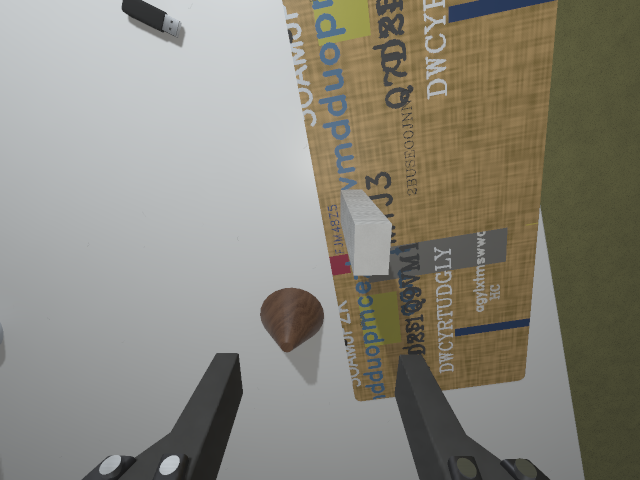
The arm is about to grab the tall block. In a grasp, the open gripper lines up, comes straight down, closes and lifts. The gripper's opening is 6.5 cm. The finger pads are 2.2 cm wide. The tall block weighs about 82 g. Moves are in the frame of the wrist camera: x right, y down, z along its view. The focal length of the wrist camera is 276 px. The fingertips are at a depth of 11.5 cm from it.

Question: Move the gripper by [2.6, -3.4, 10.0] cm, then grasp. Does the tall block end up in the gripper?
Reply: No

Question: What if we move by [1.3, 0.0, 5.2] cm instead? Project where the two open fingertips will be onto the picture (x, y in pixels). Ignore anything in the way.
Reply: [287, 332] and [395, 333]
